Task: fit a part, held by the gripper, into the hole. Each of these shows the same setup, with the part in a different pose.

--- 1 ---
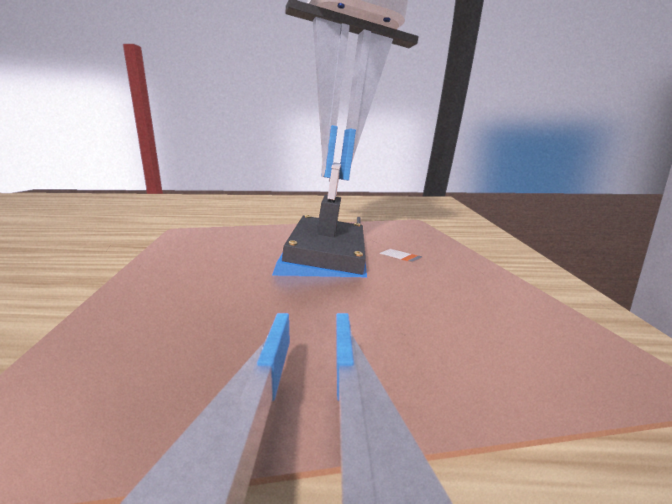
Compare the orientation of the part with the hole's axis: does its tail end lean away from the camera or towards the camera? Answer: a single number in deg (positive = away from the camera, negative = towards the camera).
0
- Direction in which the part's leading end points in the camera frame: [-0.15, 0.94, 0.32]

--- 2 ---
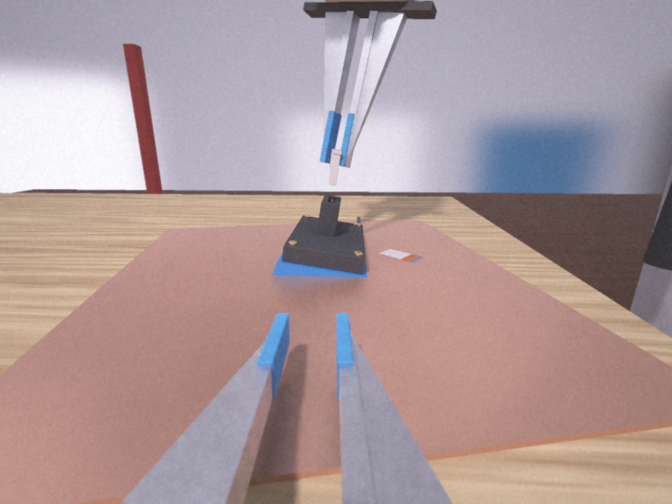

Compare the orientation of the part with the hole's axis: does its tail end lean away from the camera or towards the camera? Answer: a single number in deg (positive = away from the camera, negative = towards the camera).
0
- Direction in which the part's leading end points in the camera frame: [-0.15, 0.94, 0.31]

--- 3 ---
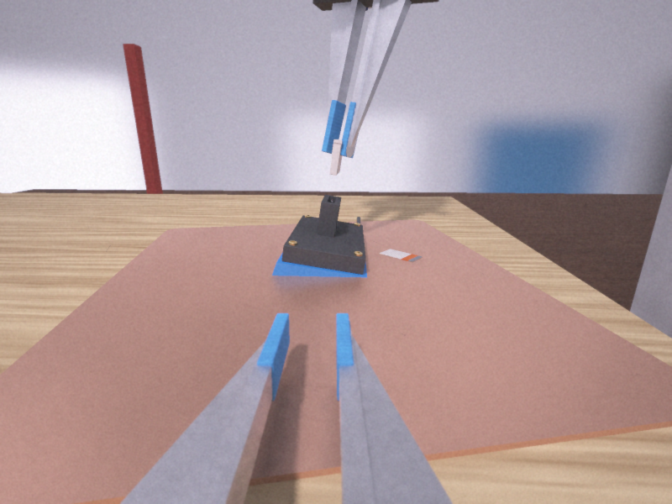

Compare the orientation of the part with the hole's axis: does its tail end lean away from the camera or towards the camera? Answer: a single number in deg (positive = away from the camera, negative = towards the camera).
0
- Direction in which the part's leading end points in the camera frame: [-0.15, 0.94, 0.31]

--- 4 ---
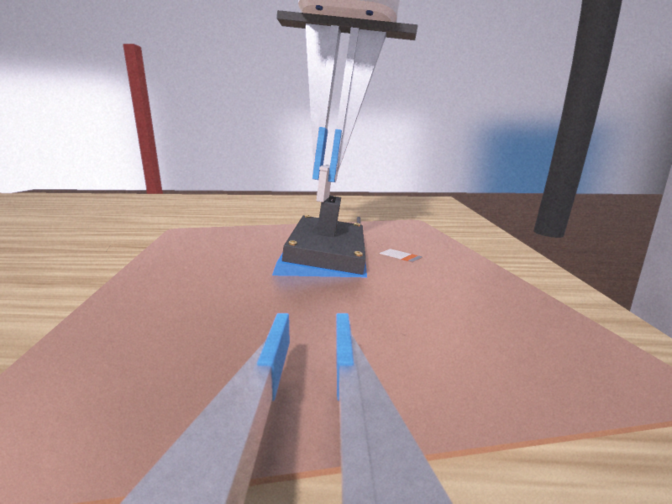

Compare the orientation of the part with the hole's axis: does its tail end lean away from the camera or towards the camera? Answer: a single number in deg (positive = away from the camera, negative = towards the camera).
0
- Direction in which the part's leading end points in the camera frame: [-0.13, 0.94, 0.31]
